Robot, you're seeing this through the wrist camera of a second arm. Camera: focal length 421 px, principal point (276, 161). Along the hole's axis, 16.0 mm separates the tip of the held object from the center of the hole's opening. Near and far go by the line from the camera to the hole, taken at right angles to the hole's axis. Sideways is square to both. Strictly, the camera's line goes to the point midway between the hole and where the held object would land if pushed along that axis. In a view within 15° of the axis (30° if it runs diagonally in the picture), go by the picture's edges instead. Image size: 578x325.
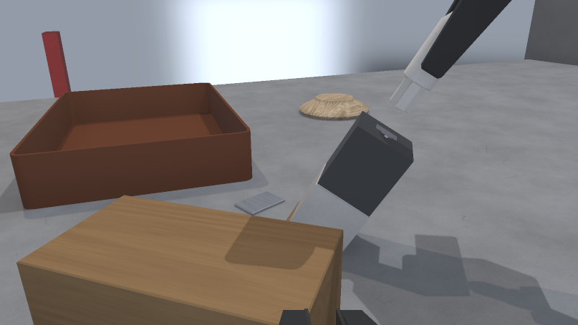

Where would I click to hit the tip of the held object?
(399, 106)
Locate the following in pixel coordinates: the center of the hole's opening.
(386, 132)
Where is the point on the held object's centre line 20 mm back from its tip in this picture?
(423, 73)
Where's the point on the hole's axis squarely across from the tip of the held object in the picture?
(404, 108)
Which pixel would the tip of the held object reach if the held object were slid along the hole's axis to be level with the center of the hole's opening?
(381, 130)
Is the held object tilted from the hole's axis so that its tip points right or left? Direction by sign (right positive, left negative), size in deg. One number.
0.0
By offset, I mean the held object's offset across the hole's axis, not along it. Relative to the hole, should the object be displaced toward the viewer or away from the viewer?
Away from the viewer
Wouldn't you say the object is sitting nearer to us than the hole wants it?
Yes
